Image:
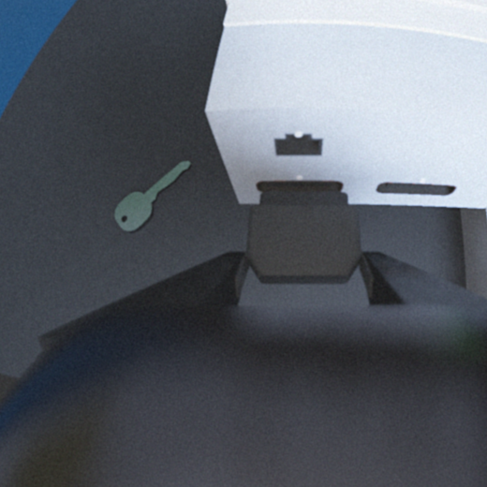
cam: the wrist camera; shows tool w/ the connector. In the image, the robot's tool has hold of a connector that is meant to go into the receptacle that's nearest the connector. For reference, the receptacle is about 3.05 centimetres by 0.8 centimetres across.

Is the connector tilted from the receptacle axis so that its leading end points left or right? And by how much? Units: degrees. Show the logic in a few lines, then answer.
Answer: Leading end at (304, 196)
20 mm back along its center line: (304, 251)
If it were straight, that would be at (304, 252)
The difference has a component of 0.0 px left
At about 3.15 px/mm, that's 0.0 / 3.15 = 0.0 mm
Its rear end leans asin(0.0 / 20) = 0° that way
Answer: 0°
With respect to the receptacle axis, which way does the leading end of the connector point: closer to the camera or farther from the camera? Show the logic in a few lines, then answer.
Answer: If it were straight, the connector would be seen about 63° from end-on
It's seen about 59° from end-on
Its rear end leans 63 - 59 = 4° closer to the camera, so its leading end points farther from the camera
Answer: Farther
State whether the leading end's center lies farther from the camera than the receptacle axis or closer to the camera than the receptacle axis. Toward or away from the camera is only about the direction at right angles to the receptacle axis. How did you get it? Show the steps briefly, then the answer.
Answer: Leading end at (304, 196), receptacle at (299, 186)
Gap along the axis ≈ 7.1 mm
Pushed straight in, it lands at (304, 178)
Its miss has a component of 8.1 px closer to the camera
Scale that way ≈ 1.37 px/mm
Offset = 8.1 / 1.37 = 5.9 mm
Answer: Closer
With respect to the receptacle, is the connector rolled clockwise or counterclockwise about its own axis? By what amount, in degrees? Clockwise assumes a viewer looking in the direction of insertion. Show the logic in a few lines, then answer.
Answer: Across its leading end, its midline runs from (260, 196) to (347, 196)
Matched to the receptacle, that would run from (260, 196) to (347, 196)
So it's rolled about 0°
Answer: 0°
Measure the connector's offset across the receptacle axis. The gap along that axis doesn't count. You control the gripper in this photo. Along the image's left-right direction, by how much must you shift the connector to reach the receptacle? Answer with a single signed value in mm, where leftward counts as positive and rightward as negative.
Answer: +1.5 mm
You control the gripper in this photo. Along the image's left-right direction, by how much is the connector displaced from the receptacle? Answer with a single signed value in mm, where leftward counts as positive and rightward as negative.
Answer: -1.5 mm
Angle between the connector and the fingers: 46°
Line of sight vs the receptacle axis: 61°
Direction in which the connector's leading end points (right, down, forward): [0.00, -0.93, 0.36]
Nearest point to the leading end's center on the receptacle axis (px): (299, 204)
